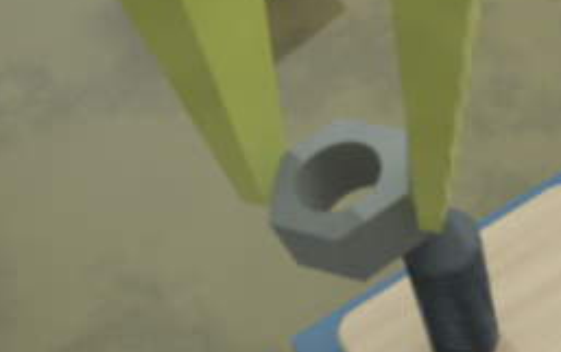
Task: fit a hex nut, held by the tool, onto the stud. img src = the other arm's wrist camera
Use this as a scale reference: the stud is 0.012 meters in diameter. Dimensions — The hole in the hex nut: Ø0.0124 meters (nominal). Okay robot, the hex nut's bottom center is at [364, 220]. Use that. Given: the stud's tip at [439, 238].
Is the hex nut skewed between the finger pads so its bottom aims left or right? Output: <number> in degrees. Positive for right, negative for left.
17
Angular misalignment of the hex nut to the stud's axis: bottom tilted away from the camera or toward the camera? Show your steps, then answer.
Bottom at [364, 220]
10 mm back along its center line: [338, 177]
If it were straight, that would be at [350, 178]
The difference has a component of 5.4 px away from the camera
At about 5.79 px/mm, that's 5.4 / 5.79 = 0.9 mm
Its tail end leans asin(0.9 / 10) = 5° that way, so its bottom points toward the camera
=> Toward
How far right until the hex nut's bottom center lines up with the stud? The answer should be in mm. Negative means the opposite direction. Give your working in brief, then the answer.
Bottom at [364, 220], stud at [439, 238]
Gap along the axis ≈ 2.8 mm
Pushed straight on, it lands at [368, 232]
Its miss has a component of 66.8 px left
Scale that way ≈ 7.02 px/mm
Offset = 66.8 / 7.02 = 9.5 mm
=> 9.5
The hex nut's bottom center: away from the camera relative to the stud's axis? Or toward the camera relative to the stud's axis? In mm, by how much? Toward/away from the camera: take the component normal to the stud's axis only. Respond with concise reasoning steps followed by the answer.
Bottom at [364, 220], stud at [439, 238]
Gap along the axis ≈ 2.8 mm
Pushed straight on, it lands at [368, 232]
Its miss has a component of 25.5 px away from the camera
Scale that way ≈ 5.65 px/mm
Offset = 25.5 / 5.65 = 4.5 mm
=> Away, 4.5 mm
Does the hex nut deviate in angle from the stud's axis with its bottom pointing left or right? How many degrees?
Right, 8°
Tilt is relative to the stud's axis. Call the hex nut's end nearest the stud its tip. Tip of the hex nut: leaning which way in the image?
Right
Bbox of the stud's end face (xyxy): [400, 205, 479, 272]
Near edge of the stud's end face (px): [449, 270]
